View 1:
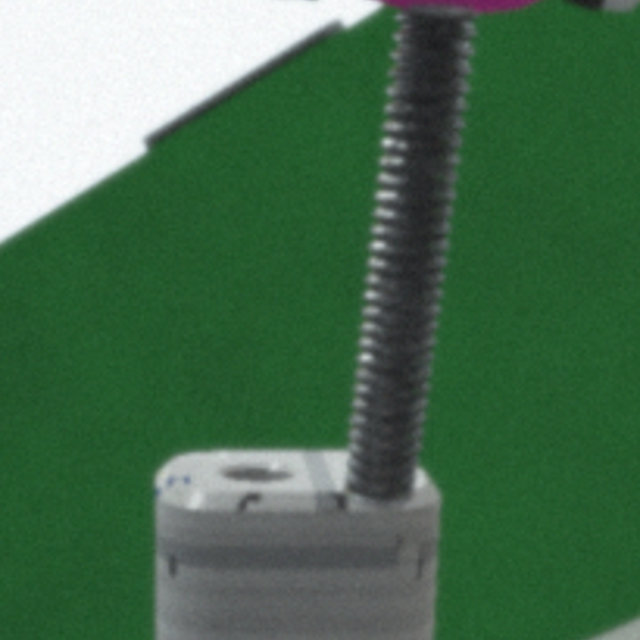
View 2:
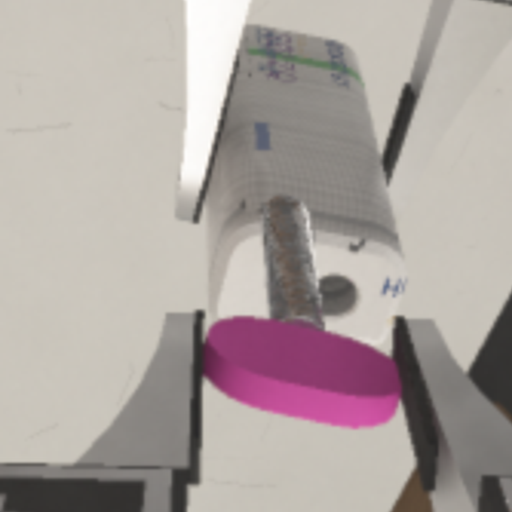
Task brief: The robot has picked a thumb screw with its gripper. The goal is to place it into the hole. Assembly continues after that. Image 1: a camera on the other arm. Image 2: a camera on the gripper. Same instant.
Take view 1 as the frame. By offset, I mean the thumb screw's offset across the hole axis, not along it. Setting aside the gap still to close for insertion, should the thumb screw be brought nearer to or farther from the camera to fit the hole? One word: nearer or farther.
farther

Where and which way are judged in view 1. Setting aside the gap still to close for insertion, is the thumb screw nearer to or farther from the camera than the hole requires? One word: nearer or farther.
nearer

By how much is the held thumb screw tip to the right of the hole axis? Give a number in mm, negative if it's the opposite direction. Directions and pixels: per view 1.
8.5

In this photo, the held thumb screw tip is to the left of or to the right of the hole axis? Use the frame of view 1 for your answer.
right

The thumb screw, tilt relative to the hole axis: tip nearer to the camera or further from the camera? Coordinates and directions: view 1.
further

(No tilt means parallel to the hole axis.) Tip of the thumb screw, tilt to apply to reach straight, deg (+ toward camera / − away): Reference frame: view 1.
9°

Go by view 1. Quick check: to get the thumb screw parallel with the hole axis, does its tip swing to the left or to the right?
right
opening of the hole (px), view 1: (258, 472)
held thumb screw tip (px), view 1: (378, 494)
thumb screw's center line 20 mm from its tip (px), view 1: (414, 198)
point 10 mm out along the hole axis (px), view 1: (260, 335)
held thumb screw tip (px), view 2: (284, 215)
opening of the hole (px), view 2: (333, 297)
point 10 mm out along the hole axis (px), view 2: (340, 350)
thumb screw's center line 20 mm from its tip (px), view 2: (292, 290)
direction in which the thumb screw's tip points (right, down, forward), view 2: [0.01, -0.33, 0.94]
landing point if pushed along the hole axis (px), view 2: (284, 213)
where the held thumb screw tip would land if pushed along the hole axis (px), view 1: (377, 502)
